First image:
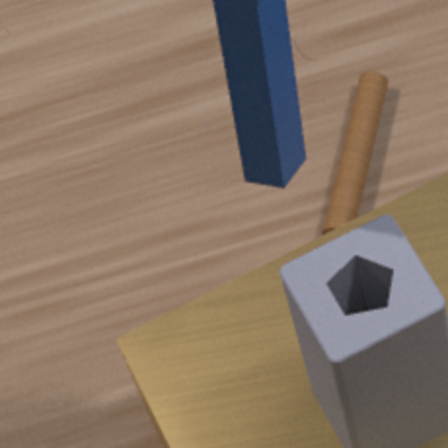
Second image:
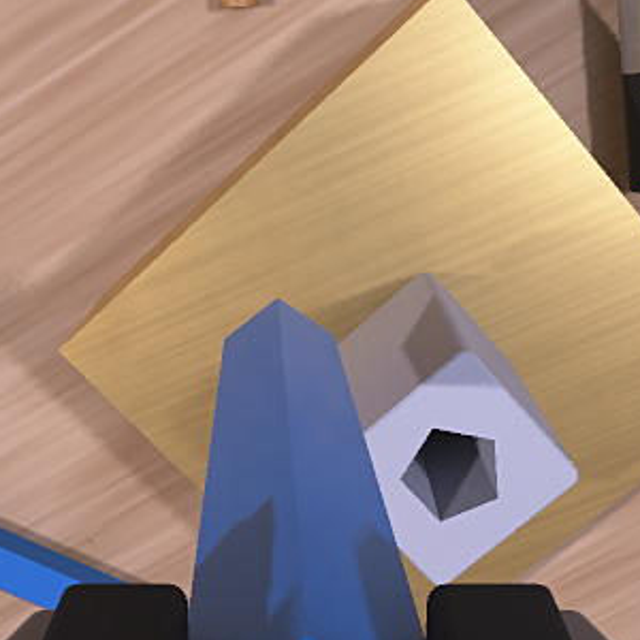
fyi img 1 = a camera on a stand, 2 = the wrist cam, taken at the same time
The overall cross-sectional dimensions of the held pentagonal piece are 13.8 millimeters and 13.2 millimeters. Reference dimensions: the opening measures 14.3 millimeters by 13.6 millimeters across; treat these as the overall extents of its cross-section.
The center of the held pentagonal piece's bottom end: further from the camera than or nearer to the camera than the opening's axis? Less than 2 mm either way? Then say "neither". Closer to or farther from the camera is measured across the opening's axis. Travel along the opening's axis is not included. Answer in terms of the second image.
Nearer
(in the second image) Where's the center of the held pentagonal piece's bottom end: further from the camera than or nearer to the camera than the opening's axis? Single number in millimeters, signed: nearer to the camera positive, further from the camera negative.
23.8
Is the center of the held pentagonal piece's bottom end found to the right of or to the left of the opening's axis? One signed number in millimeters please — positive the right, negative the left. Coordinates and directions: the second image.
-20.2
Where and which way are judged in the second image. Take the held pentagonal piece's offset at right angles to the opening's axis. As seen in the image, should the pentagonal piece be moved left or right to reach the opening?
Right
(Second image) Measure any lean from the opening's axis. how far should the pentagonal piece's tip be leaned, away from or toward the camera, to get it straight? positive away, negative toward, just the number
-2°
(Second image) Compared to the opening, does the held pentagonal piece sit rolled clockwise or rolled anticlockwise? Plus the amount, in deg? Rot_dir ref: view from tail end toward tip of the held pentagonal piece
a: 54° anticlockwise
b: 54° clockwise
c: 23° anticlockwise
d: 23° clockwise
d
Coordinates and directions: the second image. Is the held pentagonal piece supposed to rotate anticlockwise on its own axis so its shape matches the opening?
Yes
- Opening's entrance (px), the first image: (361, 285)
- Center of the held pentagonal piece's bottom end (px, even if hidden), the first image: (272, 164)
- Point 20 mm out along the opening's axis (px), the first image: (351, 236)
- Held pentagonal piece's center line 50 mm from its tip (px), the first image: (249, 16)
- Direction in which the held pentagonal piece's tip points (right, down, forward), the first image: [0.03, 0.61, 0.79]
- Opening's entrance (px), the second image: (453, 474)
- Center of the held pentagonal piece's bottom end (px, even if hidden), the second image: (279, 352)
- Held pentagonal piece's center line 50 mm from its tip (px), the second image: (290, 489)
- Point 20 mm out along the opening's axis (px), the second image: (473, 534)
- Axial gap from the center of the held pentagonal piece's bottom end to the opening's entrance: 8.2 mm
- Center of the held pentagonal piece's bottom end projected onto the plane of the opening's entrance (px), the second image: (281, 336)
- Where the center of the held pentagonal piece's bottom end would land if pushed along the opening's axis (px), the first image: (277, 185)
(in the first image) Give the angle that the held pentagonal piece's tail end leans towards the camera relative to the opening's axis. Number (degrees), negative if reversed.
-1
